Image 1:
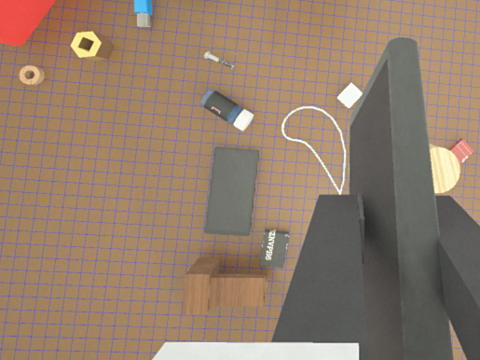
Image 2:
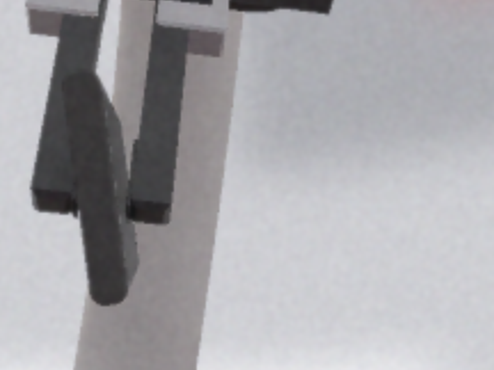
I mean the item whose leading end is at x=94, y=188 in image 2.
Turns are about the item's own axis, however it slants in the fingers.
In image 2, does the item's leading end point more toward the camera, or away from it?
toward
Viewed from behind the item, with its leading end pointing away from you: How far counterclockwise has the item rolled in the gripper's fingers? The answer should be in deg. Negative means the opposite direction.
-13
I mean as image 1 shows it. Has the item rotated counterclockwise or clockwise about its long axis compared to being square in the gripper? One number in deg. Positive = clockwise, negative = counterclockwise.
13
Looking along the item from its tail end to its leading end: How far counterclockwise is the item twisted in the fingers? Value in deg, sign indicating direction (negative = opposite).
-13
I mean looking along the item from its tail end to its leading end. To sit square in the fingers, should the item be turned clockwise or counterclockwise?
counterclockwise
